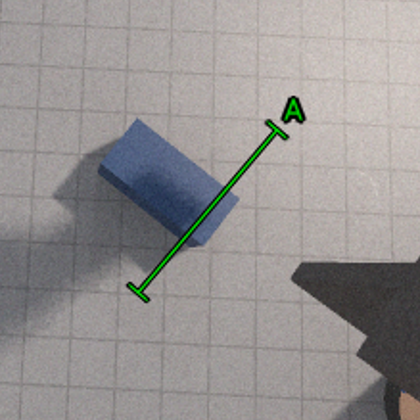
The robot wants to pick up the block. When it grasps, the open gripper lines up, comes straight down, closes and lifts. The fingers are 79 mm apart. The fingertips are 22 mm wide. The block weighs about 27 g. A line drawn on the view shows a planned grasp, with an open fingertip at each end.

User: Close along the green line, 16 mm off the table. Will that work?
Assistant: Yes.
